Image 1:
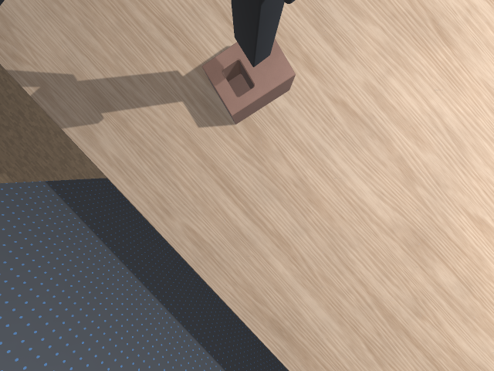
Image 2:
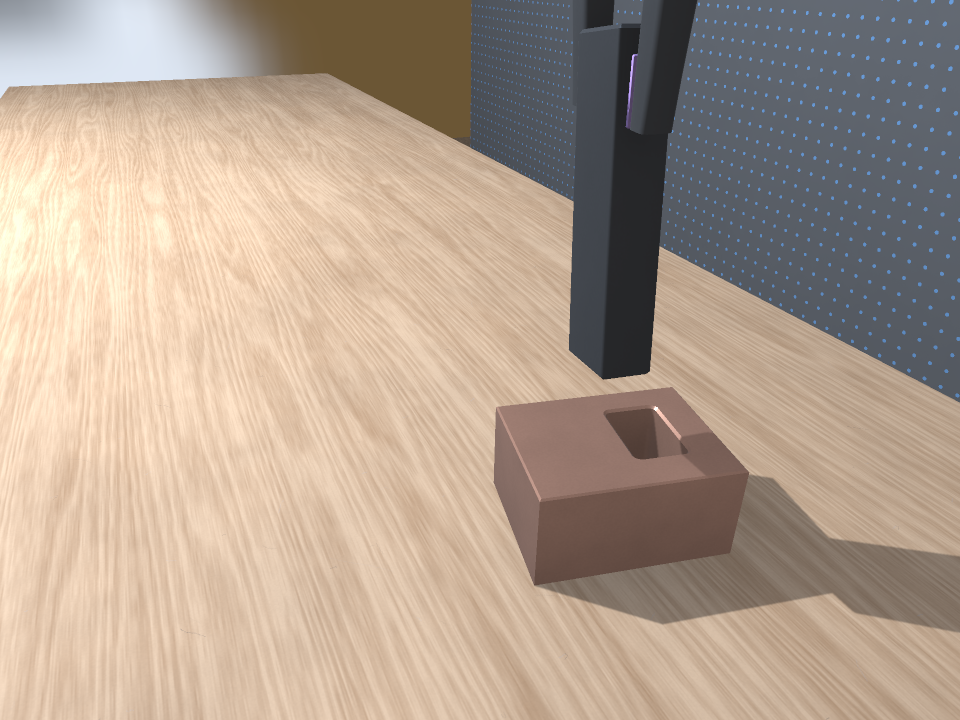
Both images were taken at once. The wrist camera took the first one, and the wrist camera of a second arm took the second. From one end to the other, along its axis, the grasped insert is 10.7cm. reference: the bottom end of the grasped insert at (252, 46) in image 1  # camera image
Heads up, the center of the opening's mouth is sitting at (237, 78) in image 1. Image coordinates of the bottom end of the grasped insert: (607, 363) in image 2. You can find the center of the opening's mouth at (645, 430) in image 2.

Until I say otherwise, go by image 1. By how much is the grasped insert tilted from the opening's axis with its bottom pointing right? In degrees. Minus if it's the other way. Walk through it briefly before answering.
Bottom at (252, 46)
30 mm back along its center line: (254, 23)
If it were straight, that would be at (251, 17)
The difference has a component of 2.3 px right
At about 1.46 px/mm, that's 2.3 / 1.46 = 1.6 mm
Its top leans asin(1.6 / 30) = 3° that way, so its bottom points left
Answer: -3
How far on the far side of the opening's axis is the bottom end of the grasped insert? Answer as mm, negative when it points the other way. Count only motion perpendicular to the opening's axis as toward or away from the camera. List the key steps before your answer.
Image 1: bottom at (252, 46), opening at (237, 78)
Image 2: bottom at (607, 363), opening at (645, 430)
Let g be the gap along the axis, d the offset away from image 1's camera, and s the offset to the right in image 1
s ≈ 17.0 mm
In image 1 it looks 20.0 mm out along the axis: 0.43 g + 0.9 d - 0.08 s = 20.0
In image 2 it looks 21.2 mm out along the axis: 0.84 g - 0.54 d - 0.04 s = 21.2
Solving: g = 31.6 mm, d = 8.6 mm
Answer: 8.6
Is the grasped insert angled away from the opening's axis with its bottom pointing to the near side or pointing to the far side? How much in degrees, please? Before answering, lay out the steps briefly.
If it were straight, the grasped insert would be seen about 32° from end-on
It's seen about 25° from end-on
Its top leans 32 - 25 = 7° to the near side, so its bottom points to the far side
Answer: Far side, 7°
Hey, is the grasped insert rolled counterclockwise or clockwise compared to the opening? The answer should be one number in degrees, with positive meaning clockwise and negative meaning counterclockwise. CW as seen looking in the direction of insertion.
-3
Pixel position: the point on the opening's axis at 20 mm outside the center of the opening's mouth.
(235, 67)
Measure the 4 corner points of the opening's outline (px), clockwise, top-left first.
(221, 70), (238, 58), (254, 85), (237, 97)
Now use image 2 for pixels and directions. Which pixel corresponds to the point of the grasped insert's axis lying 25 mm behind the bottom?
(611, 294)
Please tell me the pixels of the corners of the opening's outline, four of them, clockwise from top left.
(603, 411), (653, 405), (690, 451), (636, 458)
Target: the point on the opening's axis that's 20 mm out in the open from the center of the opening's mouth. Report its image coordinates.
(652, 385)
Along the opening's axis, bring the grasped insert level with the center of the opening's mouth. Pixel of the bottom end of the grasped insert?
(599, 437)
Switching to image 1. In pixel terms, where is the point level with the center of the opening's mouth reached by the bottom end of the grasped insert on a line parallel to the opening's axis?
(253, 66)
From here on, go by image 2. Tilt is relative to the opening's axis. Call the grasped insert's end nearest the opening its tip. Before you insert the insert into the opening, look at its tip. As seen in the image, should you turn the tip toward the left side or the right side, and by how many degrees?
The left side, 3 degrees
